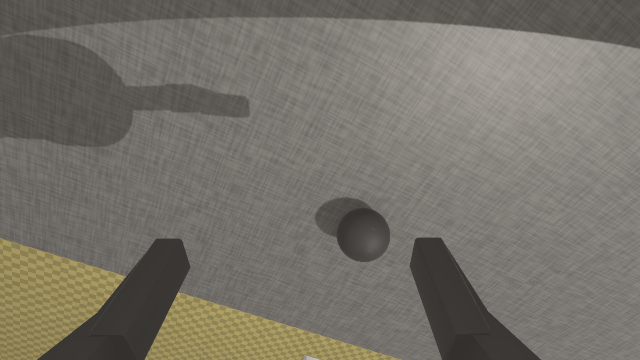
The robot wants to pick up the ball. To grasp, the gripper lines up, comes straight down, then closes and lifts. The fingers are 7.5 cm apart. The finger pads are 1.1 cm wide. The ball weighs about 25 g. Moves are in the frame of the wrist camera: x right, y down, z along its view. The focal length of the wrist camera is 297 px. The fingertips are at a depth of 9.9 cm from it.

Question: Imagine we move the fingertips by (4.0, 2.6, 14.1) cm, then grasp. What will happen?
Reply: It's held firmly, and lifts cleanly.
